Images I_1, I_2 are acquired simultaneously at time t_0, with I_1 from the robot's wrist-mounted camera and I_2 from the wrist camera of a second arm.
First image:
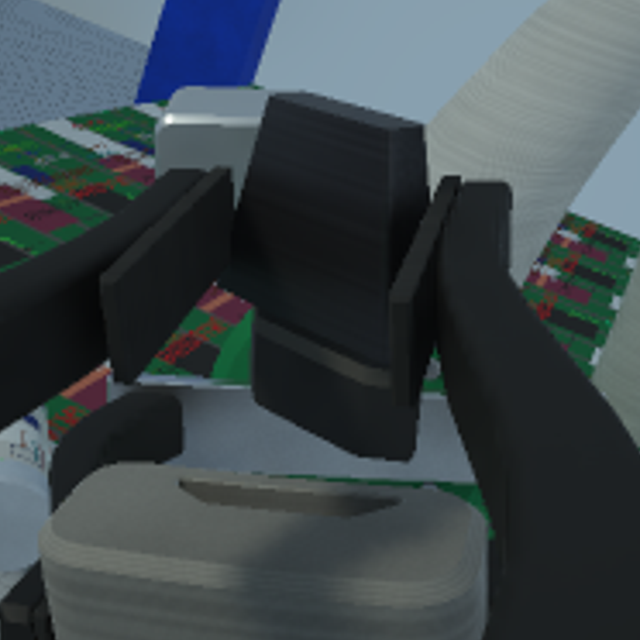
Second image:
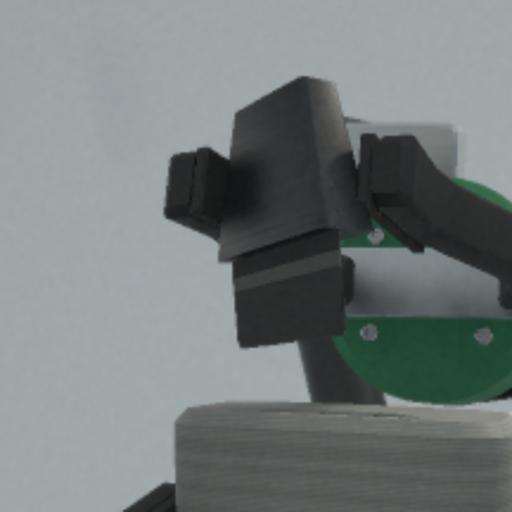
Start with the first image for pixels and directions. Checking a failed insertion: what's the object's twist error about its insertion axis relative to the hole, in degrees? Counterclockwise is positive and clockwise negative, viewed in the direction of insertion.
-30.9°

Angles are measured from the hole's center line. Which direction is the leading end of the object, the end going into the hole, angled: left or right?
left

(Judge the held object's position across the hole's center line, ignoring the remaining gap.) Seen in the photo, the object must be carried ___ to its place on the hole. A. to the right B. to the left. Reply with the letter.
B
